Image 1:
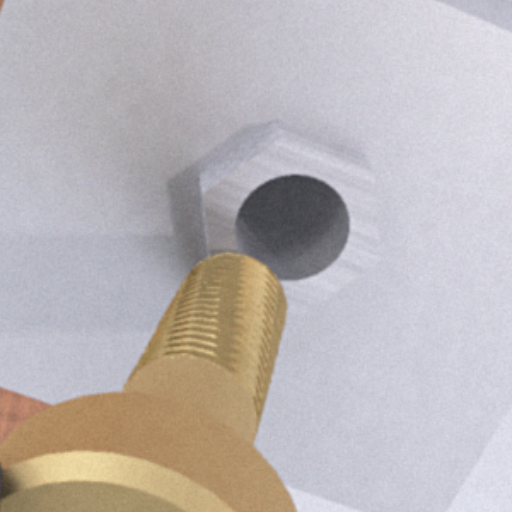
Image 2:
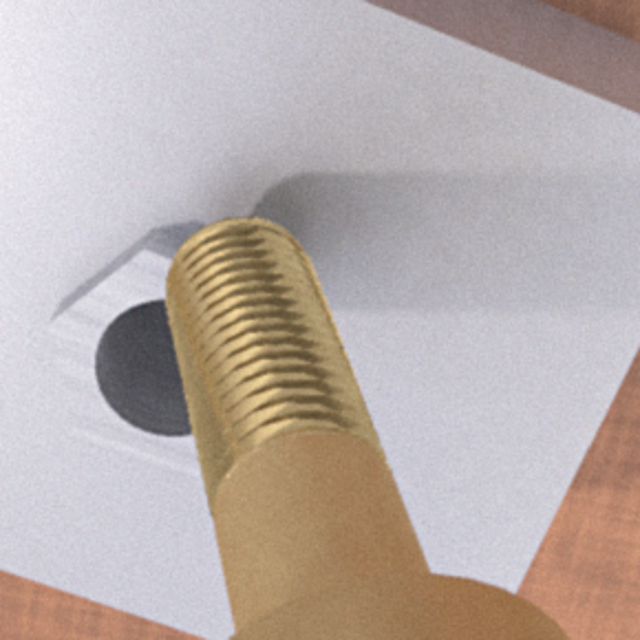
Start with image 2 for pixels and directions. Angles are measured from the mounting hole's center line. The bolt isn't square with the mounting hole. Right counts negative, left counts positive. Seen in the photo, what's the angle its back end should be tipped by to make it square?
14°

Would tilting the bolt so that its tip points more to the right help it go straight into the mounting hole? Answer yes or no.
yes

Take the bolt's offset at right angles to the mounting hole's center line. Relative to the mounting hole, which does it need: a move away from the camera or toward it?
away

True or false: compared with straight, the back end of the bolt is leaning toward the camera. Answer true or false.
false

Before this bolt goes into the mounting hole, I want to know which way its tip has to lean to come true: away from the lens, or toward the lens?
Away from the lens

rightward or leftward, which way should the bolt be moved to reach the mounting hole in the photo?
leftward

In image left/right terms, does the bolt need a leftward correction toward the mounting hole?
Yes
